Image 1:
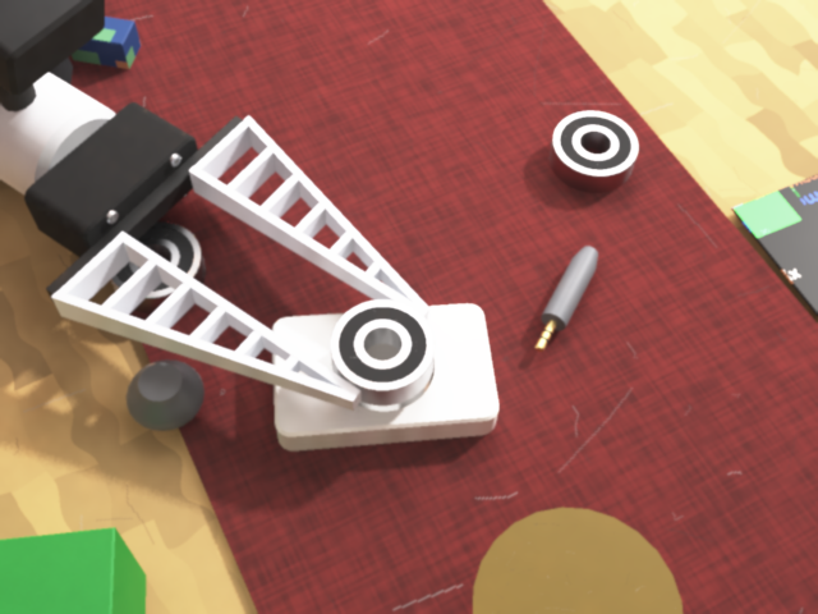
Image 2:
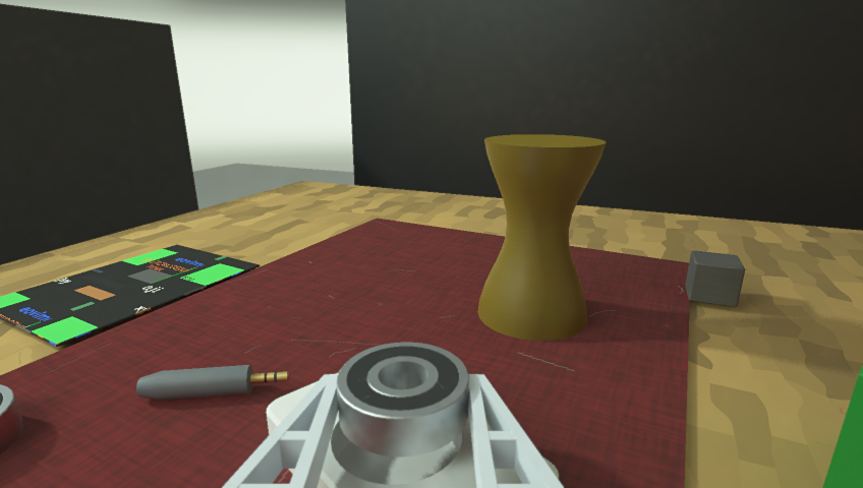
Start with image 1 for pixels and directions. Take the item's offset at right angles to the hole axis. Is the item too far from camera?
No
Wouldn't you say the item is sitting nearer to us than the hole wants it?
Yes
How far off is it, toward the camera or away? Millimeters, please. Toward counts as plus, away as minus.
+2 mm
